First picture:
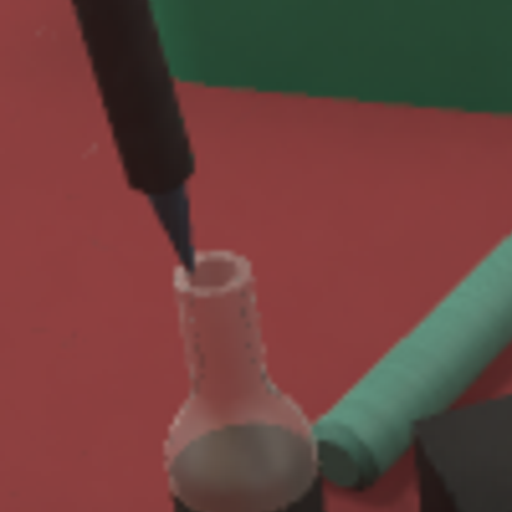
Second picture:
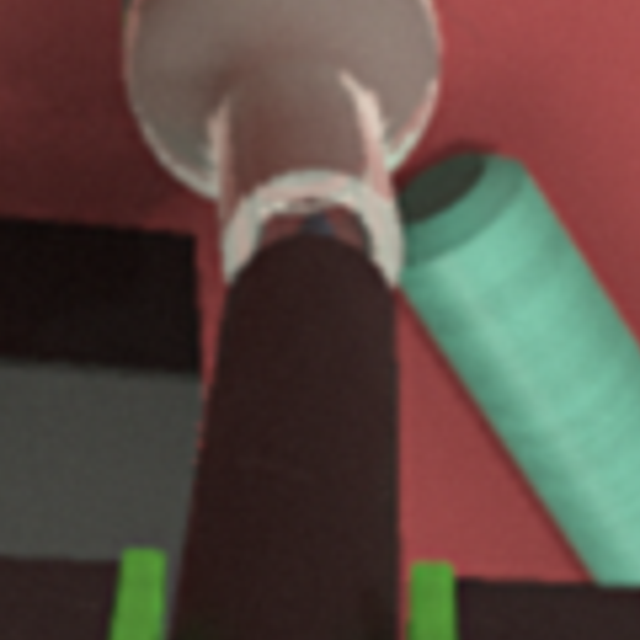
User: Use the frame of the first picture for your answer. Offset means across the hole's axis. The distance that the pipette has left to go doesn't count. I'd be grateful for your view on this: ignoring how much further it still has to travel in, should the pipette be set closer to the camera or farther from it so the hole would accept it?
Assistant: farther
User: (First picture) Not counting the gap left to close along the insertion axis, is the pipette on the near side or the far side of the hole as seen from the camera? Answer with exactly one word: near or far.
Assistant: near
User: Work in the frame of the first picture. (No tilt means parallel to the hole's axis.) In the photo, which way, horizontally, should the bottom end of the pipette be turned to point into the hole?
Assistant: Left
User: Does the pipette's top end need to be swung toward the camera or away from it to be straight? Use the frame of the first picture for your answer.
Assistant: The top end needs to be swung away from the camera.
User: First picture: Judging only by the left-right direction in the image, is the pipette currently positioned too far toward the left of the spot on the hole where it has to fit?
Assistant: Yes
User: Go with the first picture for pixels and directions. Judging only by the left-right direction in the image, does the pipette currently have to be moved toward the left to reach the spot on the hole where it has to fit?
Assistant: No
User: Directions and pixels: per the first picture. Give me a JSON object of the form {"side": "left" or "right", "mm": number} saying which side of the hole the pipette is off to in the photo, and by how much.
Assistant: {"side": "left", "mm": 2.6}
